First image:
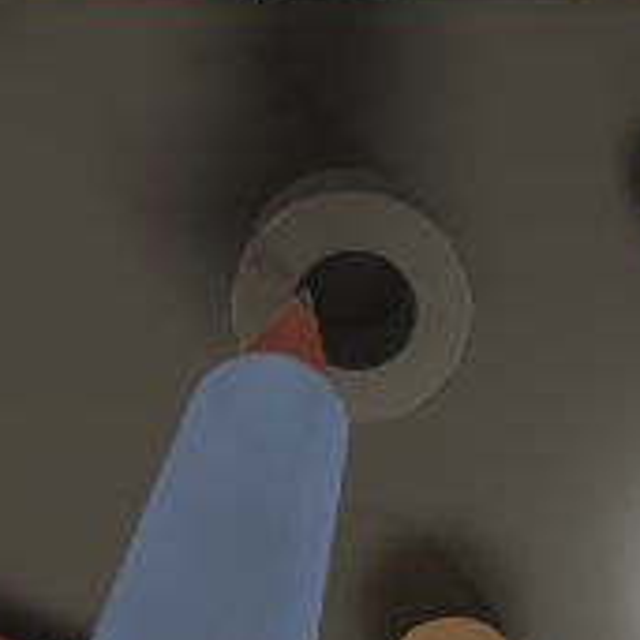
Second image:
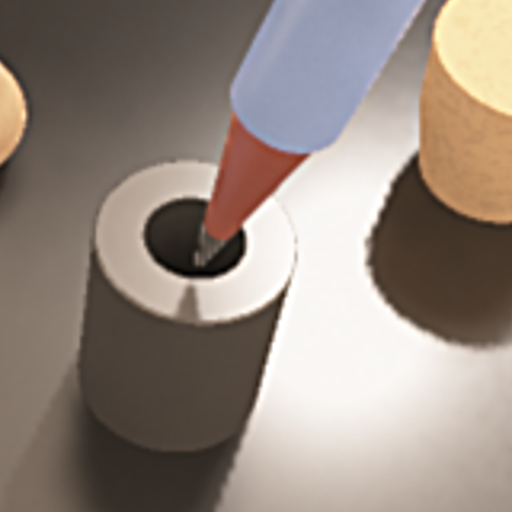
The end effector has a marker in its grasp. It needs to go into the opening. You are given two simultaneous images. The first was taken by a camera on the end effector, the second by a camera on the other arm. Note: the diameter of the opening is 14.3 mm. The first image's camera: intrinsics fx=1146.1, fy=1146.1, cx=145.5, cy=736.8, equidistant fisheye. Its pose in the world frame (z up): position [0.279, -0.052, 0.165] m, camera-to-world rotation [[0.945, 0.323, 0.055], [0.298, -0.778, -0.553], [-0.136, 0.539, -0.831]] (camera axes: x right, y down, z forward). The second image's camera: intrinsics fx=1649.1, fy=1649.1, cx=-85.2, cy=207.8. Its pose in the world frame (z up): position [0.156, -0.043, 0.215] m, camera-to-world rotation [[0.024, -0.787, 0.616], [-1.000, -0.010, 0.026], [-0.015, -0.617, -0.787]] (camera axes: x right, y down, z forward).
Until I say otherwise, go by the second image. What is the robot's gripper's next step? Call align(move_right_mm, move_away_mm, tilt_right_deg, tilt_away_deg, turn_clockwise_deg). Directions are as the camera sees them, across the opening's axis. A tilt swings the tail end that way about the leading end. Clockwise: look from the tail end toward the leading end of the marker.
align(-1.2, 6.1, -11, -1, 0)
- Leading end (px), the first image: (304, 294)
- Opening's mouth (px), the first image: (354, 311)
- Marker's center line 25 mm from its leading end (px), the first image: (278, 388)
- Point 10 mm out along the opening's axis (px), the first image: (357, 329)
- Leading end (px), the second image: (199, 261)
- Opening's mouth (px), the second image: (195, 238)
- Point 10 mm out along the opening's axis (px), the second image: (204, 192)
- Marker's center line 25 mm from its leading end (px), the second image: (264, 146)
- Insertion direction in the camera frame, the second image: [0.01, 0.62, 0.79]
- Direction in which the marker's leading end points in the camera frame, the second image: [-0.18, 0.58, 0.79]
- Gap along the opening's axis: 0.0029 m
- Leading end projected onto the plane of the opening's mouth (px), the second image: (196, 274)
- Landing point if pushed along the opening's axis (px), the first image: (304, 289)
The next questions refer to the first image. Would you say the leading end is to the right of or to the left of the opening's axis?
Left
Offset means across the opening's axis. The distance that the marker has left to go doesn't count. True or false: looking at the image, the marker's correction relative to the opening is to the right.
True
